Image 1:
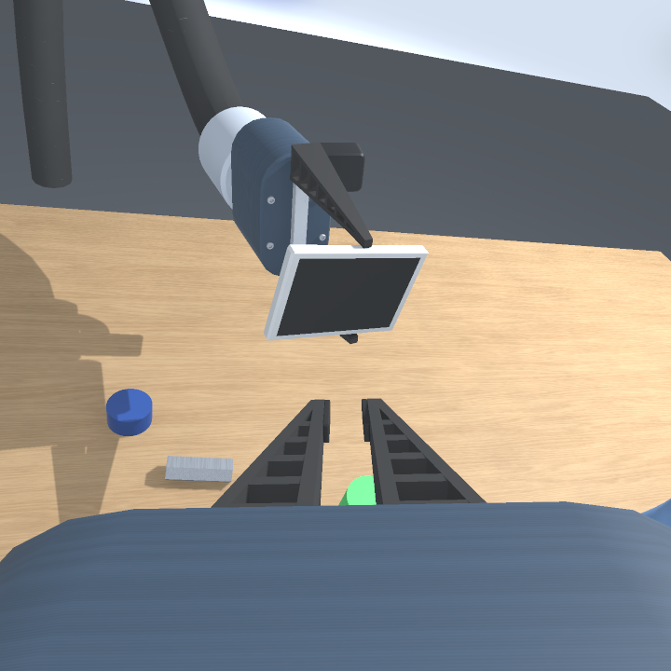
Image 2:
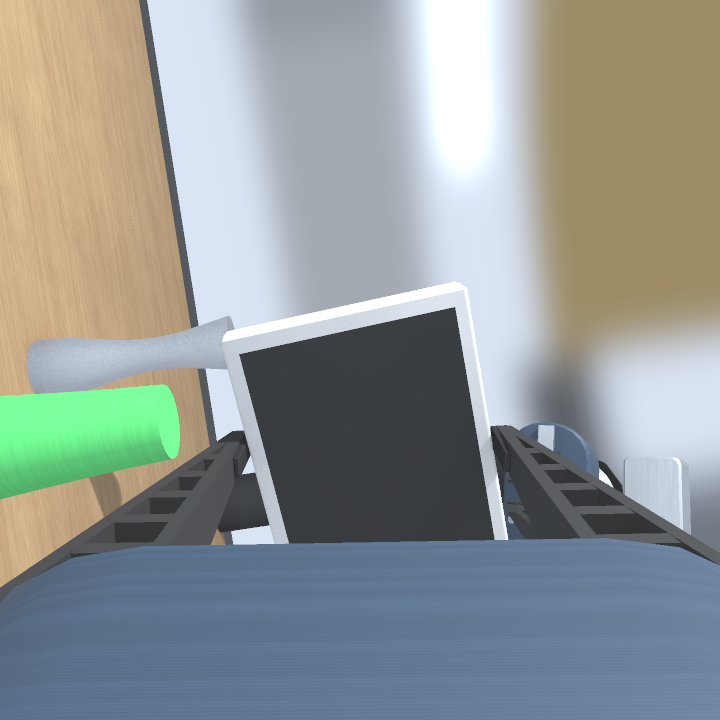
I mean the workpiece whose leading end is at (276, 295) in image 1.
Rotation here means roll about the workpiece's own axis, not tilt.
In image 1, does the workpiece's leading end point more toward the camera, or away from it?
Toward
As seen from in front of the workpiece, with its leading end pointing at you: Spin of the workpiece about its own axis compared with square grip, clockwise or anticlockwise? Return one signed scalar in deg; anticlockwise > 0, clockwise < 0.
-5
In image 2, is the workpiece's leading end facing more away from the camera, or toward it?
Away
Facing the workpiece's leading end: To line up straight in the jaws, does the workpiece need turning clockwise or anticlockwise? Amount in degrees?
5° anticlockwise
